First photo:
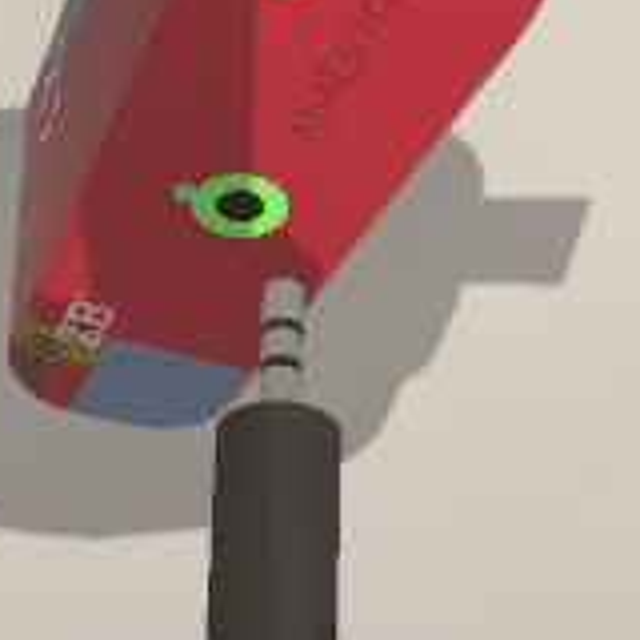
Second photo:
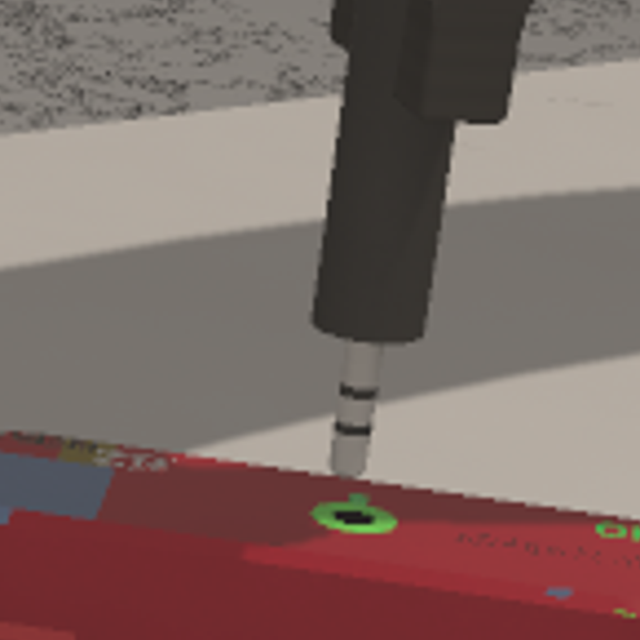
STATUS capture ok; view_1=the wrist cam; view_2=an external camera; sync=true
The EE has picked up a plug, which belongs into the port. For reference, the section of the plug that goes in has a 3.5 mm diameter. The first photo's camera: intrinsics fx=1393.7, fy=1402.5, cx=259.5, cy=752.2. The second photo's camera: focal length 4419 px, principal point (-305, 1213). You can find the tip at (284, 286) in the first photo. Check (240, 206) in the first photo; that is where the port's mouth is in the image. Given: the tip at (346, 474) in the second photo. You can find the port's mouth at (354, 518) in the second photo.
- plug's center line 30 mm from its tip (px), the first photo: (272, 614)
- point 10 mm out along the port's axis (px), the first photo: (237, 309)
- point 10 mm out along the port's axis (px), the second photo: (369, 416)
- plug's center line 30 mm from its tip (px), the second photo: (393, 153)
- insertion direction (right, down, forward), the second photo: [-0.08, 0.87, 0.48]
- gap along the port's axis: 6 mm
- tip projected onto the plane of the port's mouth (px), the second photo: (337, 532)
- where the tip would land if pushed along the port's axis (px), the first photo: (284, 229)
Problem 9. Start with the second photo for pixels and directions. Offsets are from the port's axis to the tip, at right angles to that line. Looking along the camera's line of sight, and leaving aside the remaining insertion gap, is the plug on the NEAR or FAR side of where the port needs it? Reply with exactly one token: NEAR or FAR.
NEAR
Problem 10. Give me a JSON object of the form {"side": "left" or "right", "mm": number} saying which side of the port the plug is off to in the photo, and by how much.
{"side": "left", "mm": 1}
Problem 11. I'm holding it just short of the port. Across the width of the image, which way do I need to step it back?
To the right.
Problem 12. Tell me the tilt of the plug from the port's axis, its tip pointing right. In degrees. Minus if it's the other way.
0
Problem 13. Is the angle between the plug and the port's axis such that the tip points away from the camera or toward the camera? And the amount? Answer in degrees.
toward, 1 deg
